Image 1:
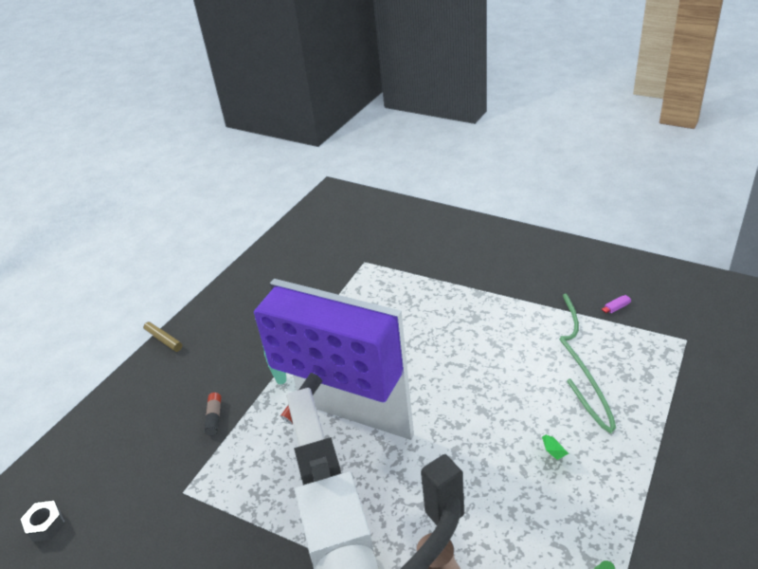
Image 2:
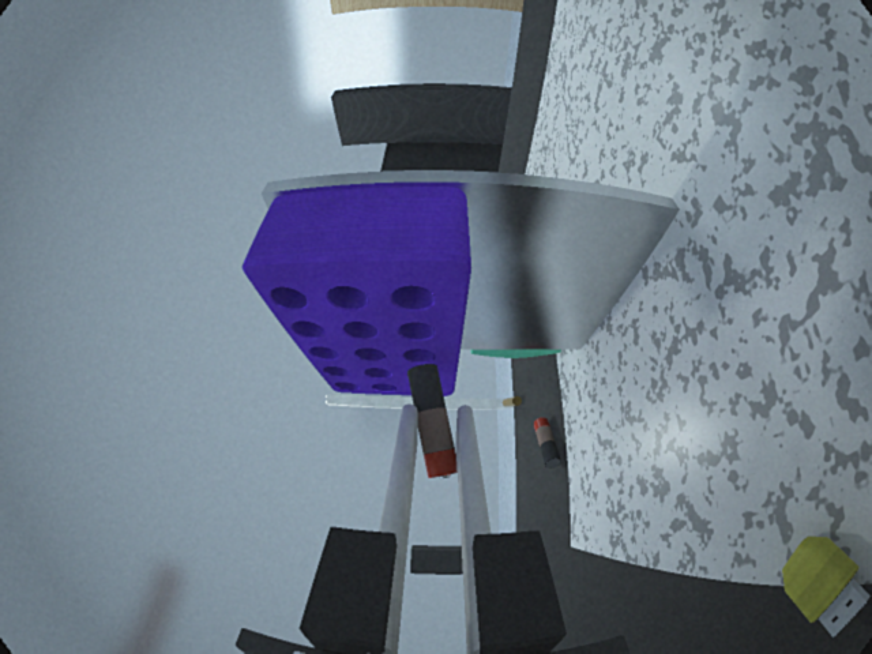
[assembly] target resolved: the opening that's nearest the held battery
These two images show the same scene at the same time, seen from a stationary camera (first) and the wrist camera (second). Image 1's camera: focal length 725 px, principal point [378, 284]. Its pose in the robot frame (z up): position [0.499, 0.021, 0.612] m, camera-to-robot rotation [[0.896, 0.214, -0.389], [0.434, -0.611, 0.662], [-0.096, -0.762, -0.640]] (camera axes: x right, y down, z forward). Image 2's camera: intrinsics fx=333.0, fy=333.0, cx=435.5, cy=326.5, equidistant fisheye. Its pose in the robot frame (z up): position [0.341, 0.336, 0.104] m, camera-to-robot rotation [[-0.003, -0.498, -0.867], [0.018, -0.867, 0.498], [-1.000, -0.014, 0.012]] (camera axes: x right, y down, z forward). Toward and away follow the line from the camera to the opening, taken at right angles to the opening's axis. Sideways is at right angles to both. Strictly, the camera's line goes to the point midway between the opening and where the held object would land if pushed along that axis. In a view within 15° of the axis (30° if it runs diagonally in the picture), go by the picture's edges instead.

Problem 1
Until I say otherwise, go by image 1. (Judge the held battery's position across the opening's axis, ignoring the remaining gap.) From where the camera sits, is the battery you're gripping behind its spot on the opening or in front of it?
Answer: Behind

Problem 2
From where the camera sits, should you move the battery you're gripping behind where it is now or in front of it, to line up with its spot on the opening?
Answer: In front

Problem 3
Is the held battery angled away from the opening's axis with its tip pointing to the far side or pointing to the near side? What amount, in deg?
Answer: Near side, 15°

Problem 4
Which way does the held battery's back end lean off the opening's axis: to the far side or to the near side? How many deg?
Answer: Far side, 15°
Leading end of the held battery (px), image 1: [316, 377]
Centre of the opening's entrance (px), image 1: [319, 371]
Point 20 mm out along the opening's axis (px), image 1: [308, 386]
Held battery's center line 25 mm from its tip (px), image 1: [301, 398]
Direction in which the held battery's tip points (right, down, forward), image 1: [0.51, -0.73, 0.45]
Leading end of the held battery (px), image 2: [422, 368]
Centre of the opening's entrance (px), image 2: [419, 356]
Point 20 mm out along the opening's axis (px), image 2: [417, 396]
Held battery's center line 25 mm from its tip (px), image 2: [432, 420]
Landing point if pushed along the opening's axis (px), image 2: [422, 356]
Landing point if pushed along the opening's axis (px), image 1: [319, 372]

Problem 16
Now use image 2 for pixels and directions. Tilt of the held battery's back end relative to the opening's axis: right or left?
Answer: Right

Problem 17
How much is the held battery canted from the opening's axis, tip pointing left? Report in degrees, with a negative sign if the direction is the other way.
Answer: 13

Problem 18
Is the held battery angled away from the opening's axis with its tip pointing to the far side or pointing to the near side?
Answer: Near side

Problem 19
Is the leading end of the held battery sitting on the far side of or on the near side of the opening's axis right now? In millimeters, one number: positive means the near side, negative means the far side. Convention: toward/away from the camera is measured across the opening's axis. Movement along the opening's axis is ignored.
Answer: 1
